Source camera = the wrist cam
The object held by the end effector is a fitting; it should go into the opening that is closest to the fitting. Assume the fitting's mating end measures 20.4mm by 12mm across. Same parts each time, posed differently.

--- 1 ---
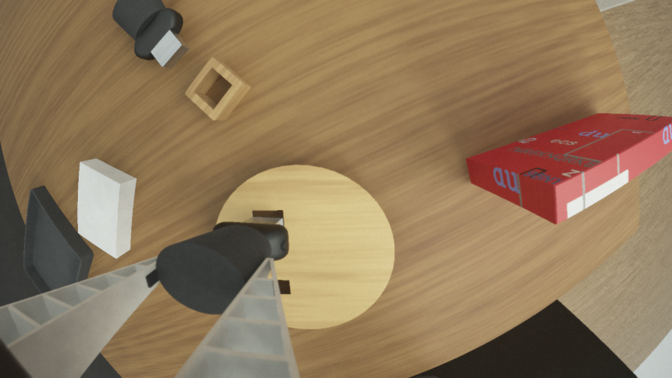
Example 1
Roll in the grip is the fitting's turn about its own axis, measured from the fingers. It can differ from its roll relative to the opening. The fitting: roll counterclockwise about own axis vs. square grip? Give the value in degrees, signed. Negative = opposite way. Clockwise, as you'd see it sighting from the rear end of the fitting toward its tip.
0
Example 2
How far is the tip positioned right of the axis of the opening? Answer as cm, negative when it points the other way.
0.17
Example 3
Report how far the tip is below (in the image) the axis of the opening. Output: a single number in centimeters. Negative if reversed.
0.21

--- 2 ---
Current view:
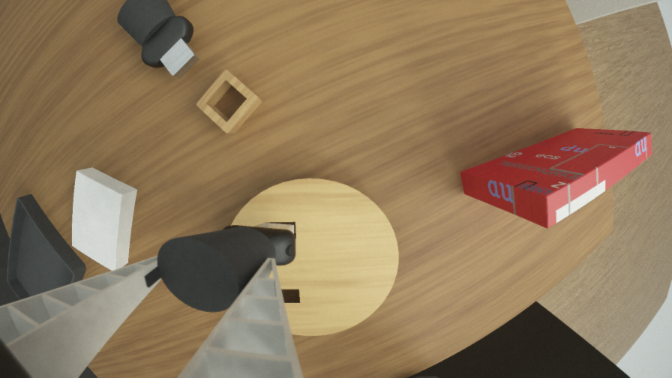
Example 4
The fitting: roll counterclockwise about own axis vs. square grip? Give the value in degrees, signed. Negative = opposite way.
0
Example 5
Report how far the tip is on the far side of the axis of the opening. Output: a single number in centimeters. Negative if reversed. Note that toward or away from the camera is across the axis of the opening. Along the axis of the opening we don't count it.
-0.32

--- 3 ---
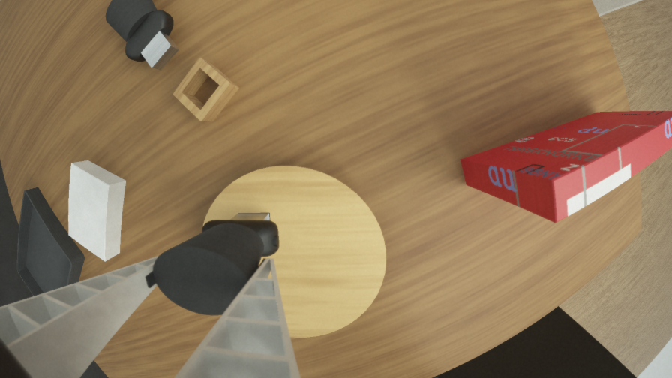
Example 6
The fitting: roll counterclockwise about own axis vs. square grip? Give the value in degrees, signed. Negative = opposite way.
1
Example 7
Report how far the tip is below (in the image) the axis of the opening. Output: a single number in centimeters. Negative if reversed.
-0.01

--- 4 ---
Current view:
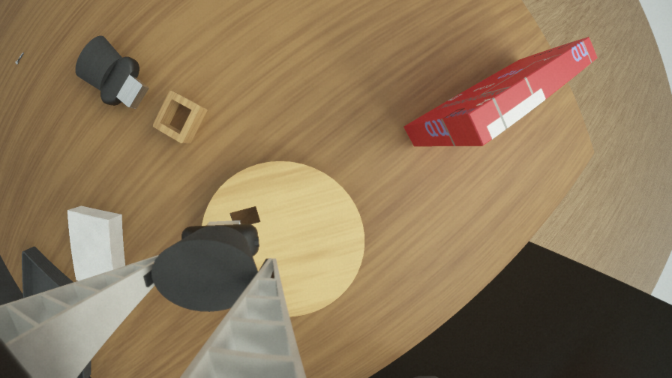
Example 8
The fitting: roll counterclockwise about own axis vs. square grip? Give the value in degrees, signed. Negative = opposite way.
1
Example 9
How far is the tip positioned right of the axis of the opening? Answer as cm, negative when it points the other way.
-0.80
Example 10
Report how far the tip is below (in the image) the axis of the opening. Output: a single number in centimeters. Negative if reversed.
0.17

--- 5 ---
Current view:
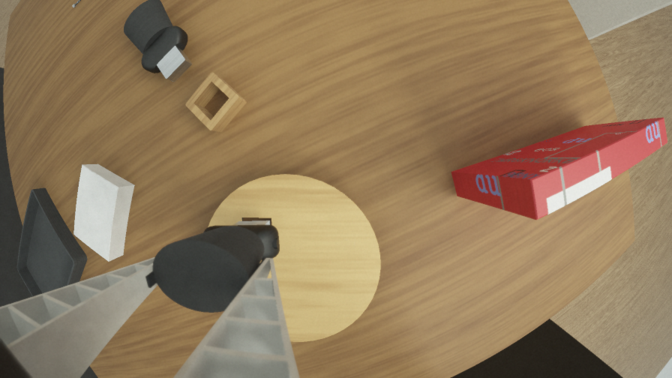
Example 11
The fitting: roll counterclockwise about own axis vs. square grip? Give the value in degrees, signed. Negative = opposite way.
3
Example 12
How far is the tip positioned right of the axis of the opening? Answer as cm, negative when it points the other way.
0.18
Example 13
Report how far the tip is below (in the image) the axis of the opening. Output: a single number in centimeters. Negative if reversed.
-0.02
